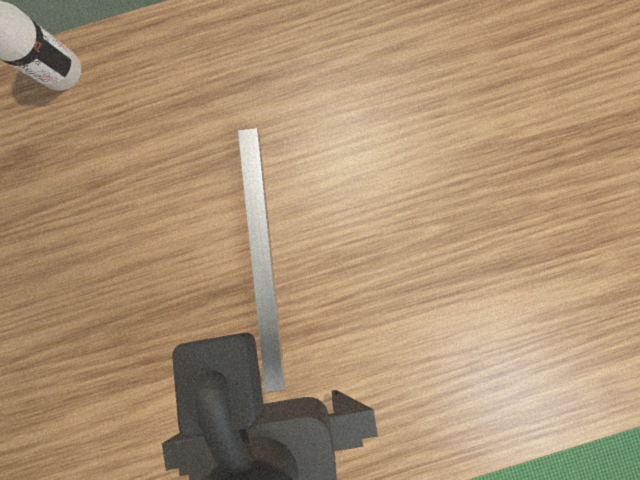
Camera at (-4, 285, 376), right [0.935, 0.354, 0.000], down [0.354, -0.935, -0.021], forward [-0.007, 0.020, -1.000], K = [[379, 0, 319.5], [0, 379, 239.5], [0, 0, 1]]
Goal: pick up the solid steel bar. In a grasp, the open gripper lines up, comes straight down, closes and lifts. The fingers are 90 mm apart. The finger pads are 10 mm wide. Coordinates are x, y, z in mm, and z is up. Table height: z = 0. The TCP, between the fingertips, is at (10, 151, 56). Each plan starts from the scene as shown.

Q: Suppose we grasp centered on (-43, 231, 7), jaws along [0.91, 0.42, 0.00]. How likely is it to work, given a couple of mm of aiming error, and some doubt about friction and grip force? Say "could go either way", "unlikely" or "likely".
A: likely

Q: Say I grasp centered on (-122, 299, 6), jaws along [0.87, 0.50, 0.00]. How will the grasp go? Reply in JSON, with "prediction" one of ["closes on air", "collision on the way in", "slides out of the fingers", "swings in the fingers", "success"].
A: {"prediction": "collision on the way in"}

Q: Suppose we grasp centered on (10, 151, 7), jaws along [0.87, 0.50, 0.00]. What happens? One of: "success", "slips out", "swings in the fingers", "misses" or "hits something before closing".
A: swings in the fingers

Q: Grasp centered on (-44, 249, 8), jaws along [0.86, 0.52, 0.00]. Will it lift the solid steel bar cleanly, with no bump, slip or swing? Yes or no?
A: Yes

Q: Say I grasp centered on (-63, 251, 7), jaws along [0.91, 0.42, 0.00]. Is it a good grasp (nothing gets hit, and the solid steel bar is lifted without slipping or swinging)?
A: Yes.

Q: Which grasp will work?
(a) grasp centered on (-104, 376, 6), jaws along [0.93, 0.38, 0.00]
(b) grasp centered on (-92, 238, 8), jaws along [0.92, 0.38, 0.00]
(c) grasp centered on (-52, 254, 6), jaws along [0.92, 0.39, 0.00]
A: (c)

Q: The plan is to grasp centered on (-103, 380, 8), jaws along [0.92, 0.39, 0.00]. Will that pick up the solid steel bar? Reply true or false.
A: false

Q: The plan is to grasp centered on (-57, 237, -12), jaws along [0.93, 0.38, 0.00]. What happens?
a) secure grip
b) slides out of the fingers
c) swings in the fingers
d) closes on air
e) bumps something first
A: e

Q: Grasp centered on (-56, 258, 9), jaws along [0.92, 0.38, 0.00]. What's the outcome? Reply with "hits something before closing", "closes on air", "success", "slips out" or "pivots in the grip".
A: success

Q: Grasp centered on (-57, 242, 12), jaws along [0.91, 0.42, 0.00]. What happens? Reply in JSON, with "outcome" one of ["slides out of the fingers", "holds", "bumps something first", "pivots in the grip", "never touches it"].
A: {"outcome": "holds"}
